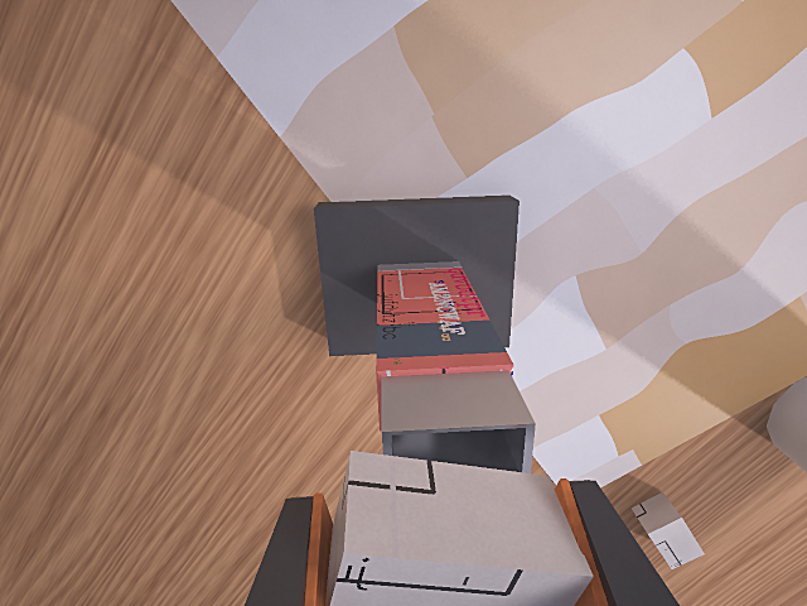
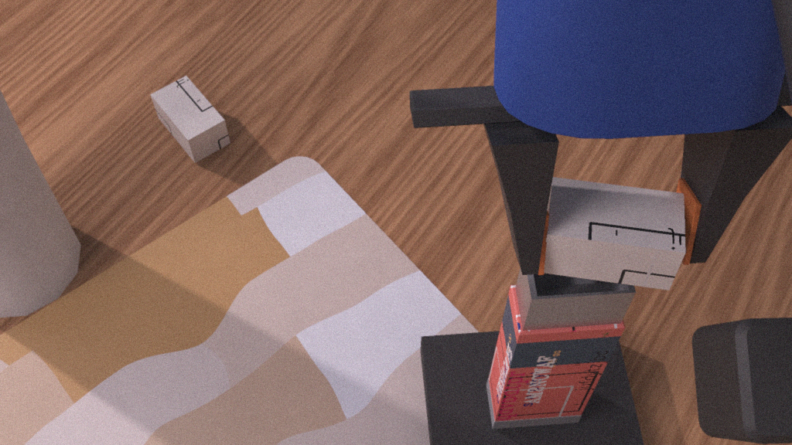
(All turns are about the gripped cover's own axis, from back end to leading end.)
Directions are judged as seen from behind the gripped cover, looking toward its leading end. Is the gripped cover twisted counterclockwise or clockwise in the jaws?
Clockwise
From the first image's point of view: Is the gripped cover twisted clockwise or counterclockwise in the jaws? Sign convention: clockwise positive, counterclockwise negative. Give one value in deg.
15
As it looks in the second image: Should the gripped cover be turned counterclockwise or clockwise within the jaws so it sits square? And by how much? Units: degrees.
Counterclockwise, 15 degrees
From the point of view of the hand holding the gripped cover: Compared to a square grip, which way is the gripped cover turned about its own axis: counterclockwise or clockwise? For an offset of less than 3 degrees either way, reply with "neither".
Clockwise
